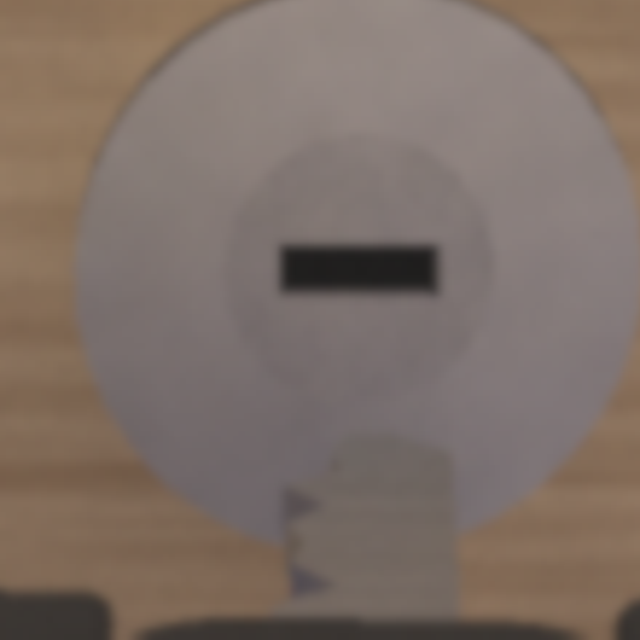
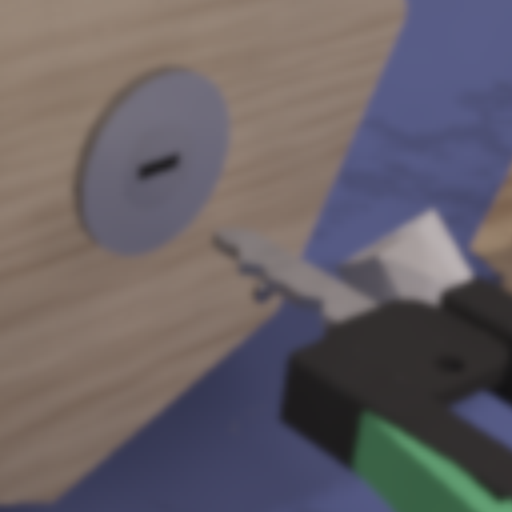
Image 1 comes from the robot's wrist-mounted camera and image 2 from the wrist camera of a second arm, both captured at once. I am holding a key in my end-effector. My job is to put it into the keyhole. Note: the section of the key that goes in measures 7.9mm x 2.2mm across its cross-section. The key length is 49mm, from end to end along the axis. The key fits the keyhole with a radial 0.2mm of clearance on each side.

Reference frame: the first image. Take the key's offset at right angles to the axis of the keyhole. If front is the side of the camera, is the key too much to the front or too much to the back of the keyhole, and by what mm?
Too much to the back, 5.4 mm.
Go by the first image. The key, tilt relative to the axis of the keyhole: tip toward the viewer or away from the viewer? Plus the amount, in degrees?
2° away
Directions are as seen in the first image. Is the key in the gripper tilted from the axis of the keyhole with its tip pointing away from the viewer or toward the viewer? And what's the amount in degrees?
2° away
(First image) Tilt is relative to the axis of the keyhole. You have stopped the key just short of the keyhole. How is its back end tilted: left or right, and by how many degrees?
Left, 2°
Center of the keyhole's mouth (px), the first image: (359, 269)
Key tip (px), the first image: (369, 457)
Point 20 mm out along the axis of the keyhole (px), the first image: (369, 379)
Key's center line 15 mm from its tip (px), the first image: (367, 552)
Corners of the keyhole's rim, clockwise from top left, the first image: (280, 243), (440, 244), (439, 295), (279, 293)
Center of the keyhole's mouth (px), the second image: (158, 166)
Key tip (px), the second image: (218, 235)
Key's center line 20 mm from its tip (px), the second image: (312, 293)
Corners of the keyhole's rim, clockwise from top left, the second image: (138, 165), (179, 151), (178, 167), (137, 181)
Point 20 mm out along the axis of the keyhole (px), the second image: (250, 220)
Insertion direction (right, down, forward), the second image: [-0.61, -0.52, 0.59]
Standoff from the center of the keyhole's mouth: 13.9 mm
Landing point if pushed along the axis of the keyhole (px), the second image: (157, 198)
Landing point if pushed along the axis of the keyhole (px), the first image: (362, 375)
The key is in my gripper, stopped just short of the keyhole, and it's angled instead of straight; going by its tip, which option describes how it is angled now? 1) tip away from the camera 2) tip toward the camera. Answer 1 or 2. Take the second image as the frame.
1
